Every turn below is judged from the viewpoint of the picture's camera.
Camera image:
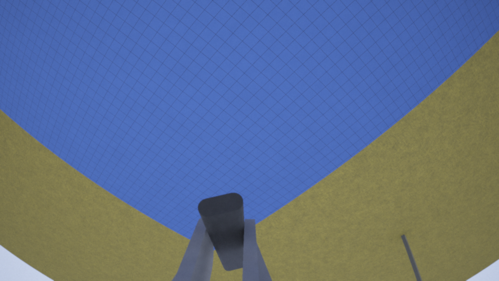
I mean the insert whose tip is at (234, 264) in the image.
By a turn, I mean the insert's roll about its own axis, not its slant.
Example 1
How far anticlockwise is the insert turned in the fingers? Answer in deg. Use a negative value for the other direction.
15
